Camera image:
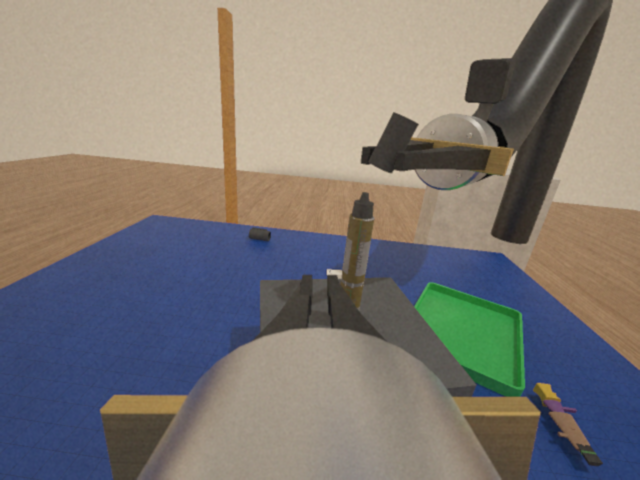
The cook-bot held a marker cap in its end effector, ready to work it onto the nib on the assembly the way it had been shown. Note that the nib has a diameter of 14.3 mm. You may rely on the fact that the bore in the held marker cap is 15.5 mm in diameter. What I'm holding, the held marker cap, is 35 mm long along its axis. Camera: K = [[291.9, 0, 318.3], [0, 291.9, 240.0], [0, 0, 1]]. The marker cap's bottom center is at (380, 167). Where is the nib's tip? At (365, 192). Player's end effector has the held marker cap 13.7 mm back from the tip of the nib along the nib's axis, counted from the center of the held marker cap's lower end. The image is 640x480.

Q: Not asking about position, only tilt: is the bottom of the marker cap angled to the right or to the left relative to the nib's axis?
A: Left

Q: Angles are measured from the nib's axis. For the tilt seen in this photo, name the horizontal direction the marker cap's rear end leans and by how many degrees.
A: Right, 19°

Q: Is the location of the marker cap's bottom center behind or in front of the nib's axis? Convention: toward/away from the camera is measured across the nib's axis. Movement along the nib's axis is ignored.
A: Behind

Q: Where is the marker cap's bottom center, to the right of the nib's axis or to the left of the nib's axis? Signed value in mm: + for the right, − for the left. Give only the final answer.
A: +7.1
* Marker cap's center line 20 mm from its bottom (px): (394, 140)
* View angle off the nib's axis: 77 deg
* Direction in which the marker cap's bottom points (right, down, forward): [-0.40, 0.83, 0.40]
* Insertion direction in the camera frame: [-0.08, 0.92, 0.39]
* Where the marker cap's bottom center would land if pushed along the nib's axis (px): (377, 187)
